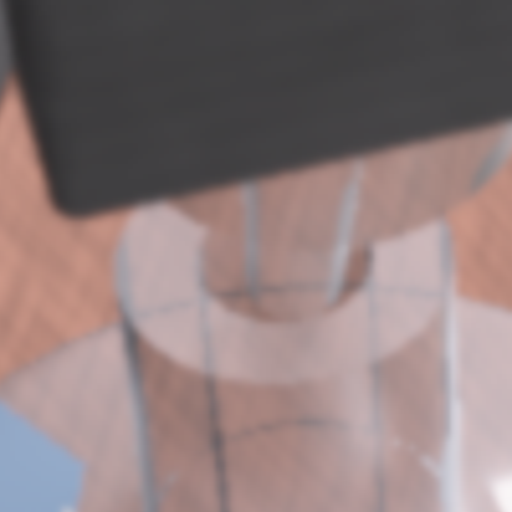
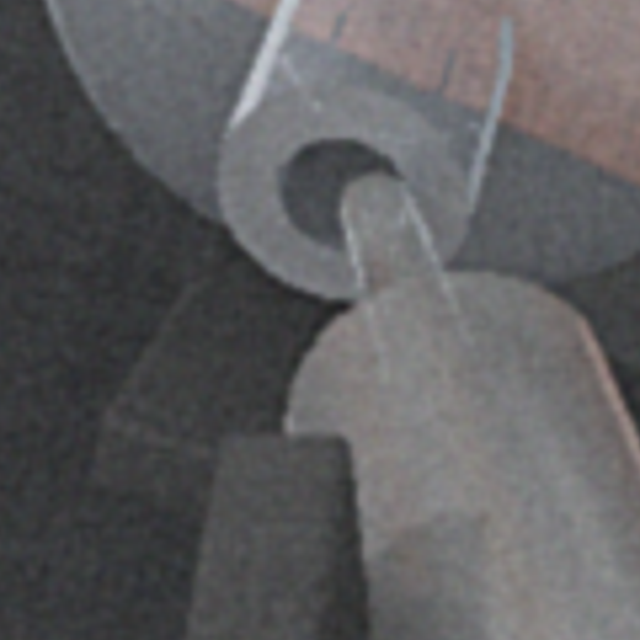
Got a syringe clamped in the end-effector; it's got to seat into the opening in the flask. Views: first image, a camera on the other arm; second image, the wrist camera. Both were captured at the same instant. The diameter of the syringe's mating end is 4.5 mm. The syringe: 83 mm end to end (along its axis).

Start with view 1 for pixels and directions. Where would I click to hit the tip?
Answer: [294, 277]
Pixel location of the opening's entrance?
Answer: [284, 259]
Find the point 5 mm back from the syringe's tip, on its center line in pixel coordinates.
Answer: [298, 220]
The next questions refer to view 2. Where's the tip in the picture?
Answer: [374, 203]
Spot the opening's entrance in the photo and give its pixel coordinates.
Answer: [343, 194]
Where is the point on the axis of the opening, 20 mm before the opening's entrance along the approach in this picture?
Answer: [266, 420]
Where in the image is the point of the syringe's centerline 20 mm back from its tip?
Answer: [454, 427]
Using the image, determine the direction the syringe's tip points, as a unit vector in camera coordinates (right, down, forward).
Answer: [-0.27, -0.58, 0.76]
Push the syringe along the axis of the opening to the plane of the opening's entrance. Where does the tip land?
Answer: [377, 196]
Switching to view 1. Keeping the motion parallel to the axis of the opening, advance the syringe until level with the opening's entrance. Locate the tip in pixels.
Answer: [295, 291]
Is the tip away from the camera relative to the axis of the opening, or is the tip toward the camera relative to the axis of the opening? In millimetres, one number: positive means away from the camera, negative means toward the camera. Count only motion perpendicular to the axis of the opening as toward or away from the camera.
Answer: -1.8
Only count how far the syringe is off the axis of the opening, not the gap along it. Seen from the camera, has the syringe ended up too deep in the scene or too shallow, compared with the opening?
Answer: Too shallow
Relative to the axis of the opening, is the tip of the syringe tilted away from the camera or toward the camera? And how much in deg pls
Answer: Away, 20°
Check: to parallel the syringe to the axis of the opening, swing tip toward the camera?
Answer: Yes
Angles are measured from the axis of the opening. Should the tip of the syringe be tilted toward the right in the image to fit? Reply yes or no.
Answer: yes
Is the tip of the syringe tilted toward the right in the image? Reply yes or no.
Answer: no
